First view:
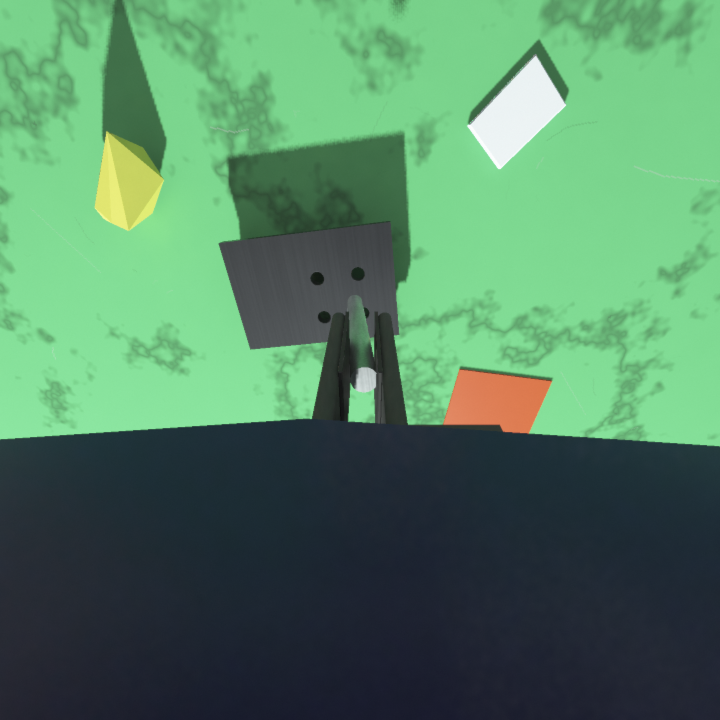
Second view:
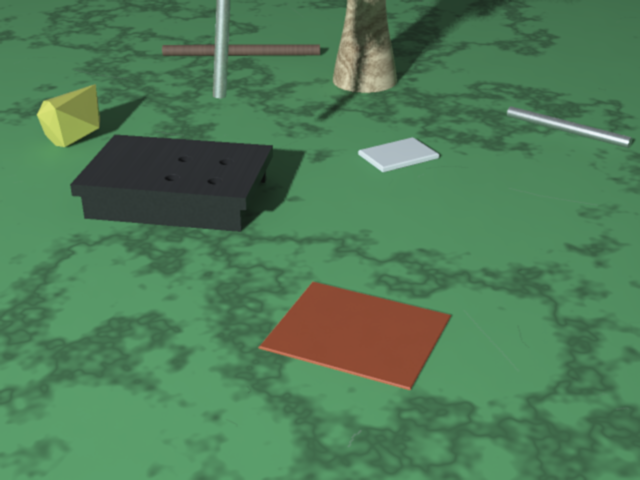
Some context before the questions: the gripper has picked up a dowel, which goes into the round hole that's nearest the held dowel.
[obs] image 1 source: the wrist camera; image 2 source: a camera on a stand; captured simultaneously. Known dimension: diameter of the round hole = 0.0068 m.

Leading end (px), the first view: (354, 302)
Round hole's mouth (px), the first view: (357, 274)
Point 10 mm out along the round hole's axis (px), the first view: (357, 278)
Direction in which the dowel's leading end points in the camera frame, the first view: [-0.06, -0.40, 0.92]
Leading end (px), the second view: (219, 96)
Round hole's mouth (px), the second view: (226, 161)
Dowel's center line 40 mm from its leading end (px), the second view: (223, 10)
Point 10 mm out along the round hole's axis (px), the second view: (225, 142)
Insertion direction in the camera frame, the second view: [0.01, 0.86, 0.51]
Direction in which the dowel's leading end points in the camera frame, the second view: [-0.09, 0.88, 0.47]
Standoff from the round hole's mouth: 35.3 mm
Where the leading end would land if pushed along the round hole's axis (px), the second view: (223, 164)
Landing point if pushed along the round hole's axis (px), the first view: (358, 281)

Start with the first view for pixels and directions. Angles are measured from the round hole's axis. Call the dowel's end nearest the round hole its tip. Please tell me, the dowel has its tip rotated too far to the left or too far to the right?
Too far to the left.

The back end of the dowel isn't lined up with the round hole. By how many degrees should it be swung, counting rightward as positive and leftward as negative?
-5°

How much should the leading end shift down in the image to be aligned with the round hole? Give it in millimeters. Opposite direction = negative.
-3.5

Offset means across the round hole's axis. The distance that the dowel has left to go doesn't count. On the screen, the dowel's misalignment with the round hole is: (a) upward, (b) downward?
(b) downward

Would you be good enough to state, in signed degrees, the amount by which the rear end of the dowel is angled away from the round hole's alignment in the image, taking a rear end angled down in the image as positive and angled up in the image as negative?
-4°
